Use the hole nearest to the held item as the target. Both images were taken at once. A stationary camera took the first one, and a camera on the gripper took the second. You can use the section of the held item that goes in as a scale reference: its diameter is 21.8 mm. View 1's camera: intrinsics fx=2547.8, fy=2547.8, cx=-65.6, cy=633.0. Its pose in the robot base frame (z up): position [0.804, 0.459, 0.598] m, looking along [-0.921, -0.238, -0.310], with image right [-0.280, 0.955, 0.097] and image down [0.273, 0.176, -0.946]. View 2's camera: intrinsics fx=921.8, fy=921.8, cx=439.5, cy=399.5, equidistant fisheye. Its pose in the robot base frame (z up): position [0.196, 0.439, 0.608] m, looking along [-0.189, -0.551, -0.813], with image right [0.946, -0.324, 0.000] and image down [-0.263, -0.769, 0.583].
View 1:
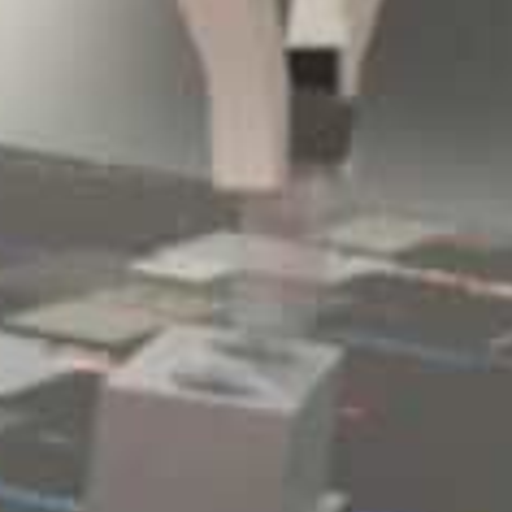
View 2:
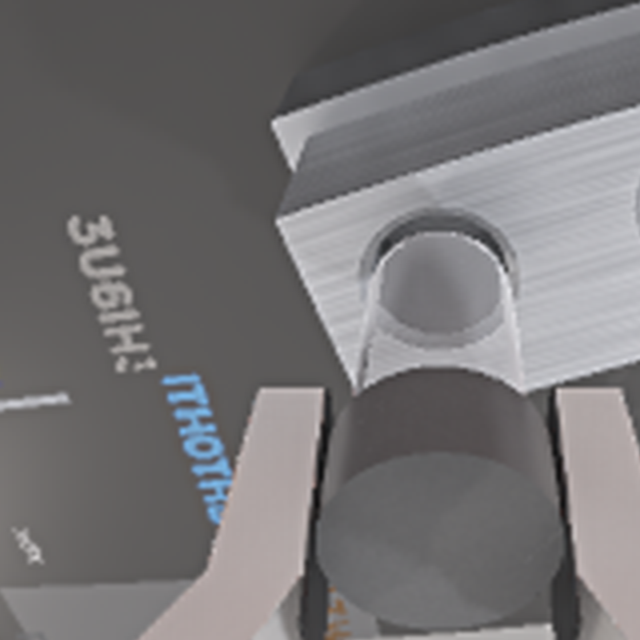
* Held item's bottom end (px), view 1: (269, 345)
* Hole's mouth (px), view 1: (257, 350)
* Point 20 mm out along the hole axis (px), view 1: (268, 271)
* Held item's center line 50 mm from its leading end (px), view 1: (297, 144)
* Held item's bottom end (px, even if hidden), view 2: (439, 270)
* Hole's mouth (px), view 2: (439, 281)
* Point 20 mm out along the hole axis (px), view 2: (439, 347)
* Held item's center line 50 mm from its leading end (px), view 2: (439, 473)
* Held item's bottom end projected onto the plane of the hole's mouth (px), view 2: (439, 264)
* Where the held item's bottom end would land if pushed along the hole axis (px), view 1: (268, 352)
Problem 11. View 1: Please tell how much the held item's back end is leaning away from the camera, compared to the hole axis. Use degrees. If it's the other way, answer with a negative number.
0
